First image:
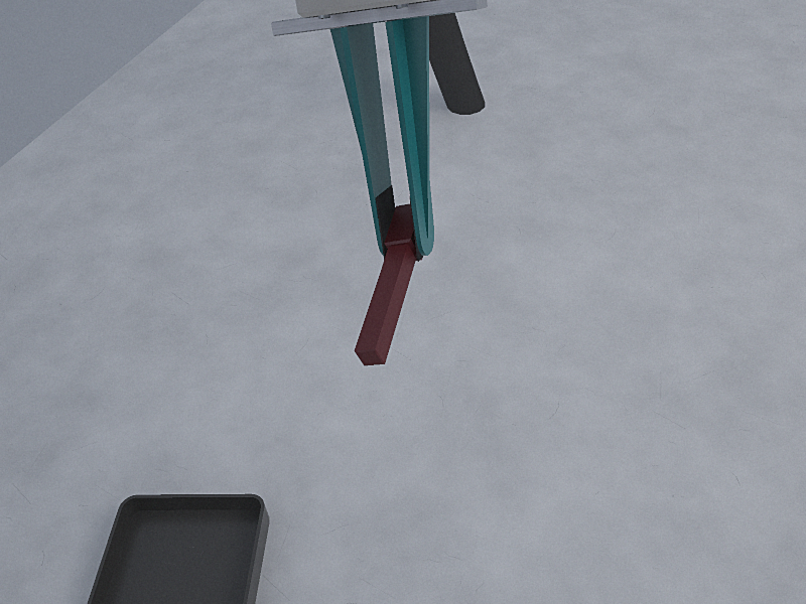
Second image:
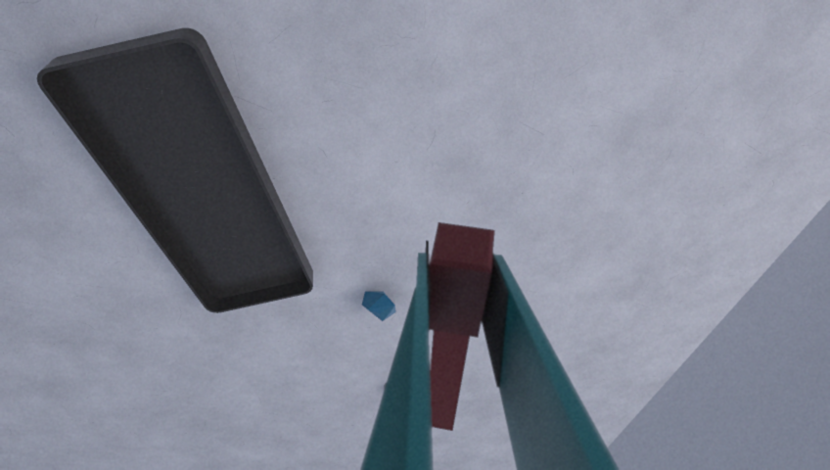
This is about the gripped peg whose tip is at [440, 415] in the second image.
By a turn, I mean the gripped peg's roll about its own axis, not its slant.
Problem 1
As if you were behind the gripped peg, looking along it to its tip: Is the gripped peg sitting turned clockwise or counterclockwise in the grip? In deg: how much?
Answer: clockwise, 9.0°

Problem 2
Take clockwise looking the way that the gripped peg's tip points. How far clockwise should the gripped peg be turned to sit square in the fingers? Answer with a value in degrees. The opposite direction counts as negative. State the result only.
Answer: -9.0

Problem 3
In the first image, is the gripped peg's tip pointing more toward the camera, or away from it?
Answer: toward
